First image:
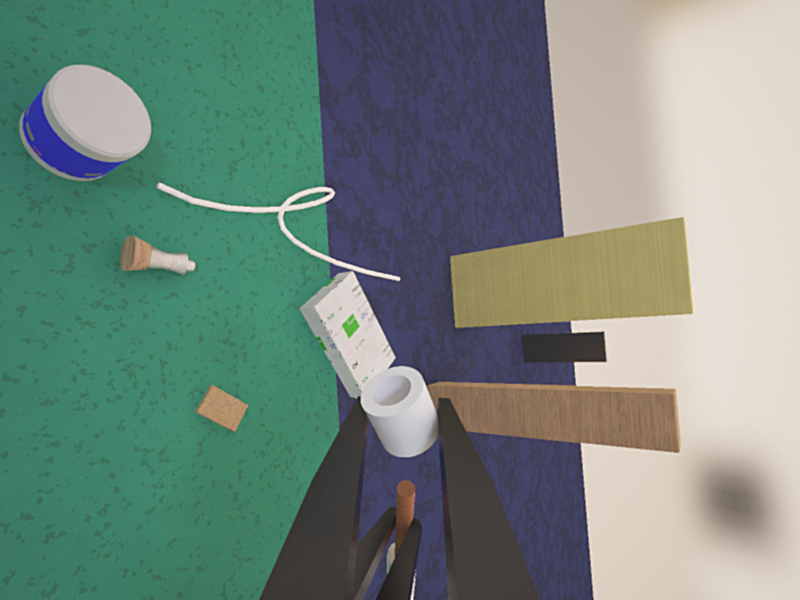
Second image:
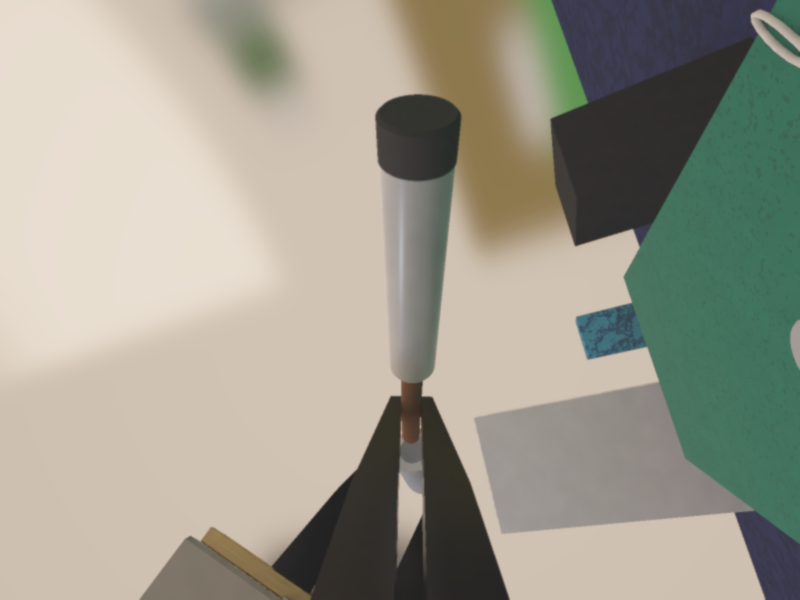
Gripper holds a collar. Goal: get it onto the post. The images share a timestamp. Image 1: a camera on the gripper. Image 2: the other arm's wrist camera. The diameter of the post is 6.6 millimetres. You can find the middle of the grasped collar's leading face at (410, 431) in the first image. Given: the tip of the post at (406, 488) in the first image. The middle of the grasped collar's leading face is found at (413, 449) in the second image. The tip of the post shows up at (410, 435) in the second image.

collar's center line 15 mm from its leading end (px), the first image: (396, 401)
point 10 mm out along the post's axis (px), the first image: (407, 471)
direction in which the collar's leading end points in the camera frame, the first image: [0.31, 0.79, 0.54]
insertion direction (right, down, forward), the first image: [-0.03, 0.82, 0.57]
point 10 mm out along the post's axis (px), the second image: (410, 445)
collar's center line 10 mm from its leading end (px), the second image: (420, 461)
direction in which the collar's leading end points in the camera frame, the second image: [-0.30, -0.72, -0.62]
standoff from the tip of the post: 0.025 m
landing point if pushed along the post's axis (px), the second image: (414, 423)
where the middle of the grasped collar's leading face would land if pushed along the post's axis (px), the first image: (408, 476)
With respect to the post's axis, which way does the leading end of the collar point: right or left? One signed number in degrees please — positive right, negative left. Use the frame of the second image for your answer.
-18
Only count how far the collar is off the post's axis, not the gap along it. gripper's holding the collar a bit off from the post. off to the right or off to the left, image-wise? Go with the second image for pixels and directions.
to the right
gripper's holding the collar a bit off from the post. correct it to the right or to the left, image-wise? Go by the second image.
to the left
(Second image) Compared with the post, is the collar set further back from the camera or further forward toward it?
Further back
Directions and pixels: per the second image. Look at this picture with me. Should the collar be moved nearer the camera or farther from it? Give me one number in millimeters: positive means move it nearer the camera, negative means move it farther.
+5 mm
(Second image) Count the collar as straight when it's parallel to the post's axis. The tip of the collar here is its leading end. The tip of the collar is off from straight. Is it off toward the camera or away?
away
